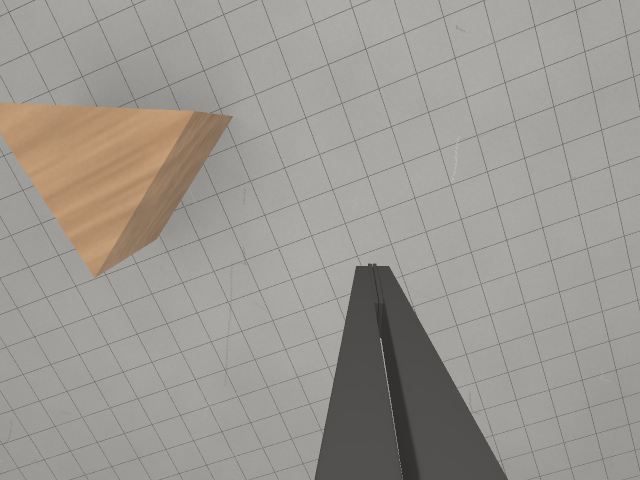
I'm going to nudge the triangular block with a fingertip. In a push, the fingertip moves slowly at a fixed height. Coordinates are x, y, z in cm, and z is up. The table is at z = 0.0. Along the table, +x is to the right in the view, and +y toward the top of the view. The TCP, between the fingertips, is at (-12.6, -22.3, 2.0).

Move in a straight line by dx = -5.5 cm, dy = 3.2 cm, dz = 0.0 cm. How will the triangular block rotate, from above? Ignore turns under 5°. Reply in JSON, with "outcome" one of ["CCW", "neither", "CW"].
{"outcome": "CCW"}
